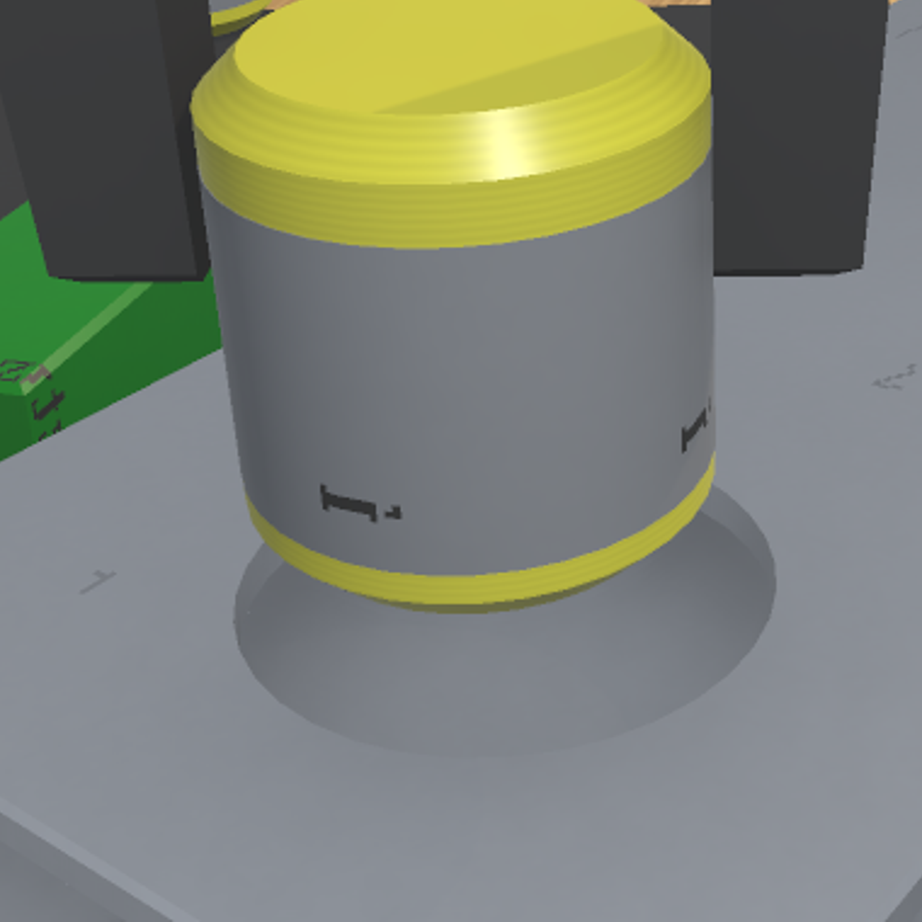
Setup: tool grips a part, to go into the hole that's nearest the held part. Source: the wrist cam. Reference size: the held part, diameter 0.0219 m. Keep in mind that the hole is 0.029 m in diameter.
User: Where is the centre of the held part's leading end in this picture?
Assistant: x=485, y=500
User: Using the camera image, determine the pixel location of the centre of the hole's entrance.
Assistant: x=508, y=578
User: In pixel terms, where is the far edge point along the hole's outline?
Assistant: x=497, y=441
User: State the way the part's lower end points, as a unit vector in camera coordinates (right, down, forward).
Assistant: [0.01, 0.90, 0.44]
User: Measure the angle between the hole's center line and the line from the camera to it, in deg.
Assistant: 55°
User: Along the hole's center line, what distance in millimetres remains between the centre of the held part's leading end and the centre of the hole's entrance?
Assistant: 10 mm
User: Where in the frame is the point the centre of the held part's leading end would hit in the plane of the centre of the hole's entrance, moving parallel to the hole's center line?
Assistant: x=498, y=675
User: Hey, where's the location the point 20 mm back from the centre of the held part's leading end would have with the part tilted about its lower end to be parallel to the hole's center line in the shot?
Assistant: x=456, y=105
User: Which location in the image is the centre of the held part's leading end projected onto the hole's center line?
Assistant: x=496, y=412
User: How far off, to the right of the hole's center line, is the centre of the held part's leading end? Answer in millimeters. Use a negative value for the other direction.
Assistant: -1
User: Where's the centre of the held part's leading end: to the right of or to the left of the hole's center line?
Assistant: left
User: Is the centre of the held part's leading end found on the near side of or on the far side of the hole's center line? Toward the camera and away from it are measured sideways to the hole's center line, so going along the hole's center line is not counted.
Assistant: near side
